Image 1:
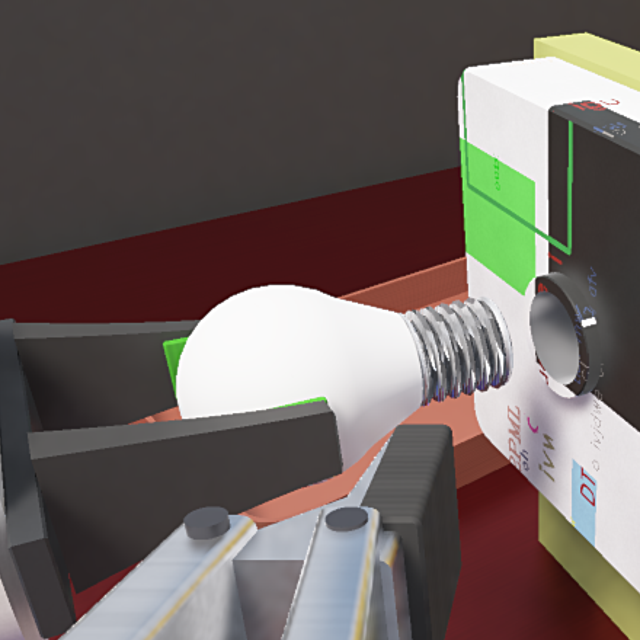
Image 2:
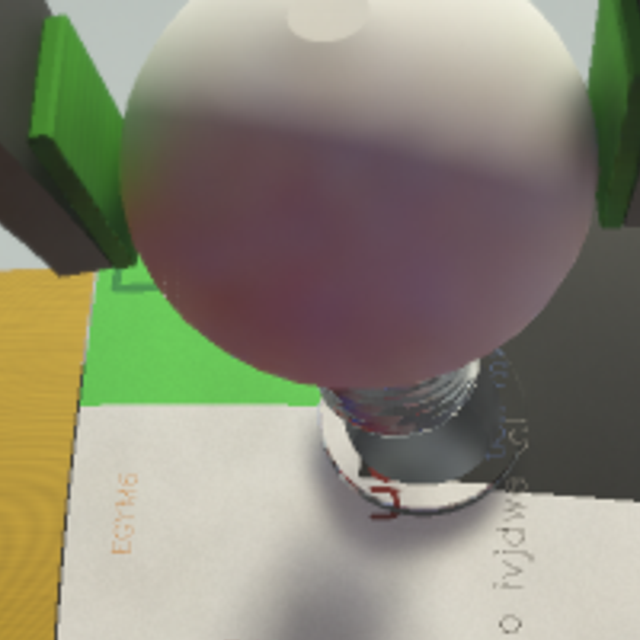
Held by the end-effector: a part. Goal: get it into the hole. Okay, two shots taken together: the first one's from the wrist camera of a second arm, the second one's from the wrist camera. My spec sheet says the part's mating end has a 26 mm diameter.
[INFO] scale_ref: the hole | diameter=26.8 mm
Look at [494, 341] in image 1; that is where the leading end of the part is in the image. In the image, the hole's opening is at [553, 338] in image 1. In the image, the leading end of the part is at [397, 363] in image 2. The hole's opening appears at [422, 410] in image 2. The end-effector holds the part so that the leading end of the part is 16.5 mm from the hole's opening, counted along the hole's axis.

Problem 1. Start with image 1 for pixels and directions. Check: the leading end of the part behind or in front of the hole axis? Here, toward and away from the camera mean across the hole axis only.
behind
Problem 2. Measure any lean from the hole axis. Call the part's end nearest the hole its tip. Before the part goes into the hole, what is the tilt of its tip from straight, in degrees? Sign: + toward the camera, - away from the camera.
+2°
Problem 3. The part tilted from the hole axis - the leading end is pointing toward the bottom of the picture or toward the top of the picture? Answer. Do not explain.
down
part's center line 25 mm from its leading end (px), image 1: [407, 360]
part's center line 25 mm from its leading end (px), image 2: [384, 292]
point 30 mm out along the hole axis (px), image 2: [423, 342]
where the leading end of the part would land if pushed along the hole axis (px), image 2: [399, 399]
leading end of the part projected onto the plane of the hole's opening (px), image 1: [546, 326]
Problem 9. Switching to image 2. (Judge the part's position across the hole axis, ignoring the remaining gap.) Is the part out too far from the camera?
Yes
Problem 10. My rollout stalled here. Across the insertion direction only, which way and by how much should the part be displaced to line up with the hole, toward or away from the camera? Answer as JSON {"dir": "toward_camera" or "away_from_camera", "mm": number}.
{"dir": "toward_camera", "mm": 2.1}
